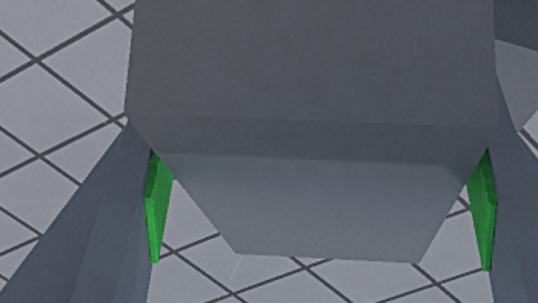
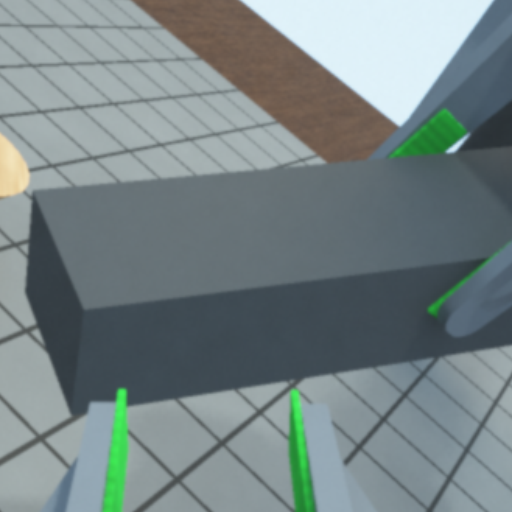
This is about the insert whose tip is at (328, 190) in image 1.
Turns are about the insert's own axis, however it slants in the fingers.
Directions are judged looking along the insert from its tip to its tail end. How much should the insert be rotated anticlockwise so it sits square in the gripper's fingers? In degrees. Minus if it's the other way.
-2
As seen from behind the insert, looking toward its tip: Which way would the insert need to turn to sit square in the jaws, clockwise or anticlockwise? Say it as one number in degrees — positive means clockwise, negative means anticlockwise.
-2
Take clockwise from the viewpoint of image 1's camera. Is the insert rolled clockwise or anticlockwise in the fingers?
Clockwise
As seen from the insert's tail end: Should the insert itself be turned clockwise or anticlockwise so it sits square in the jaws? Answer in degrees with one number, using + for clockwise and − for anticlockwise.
-2
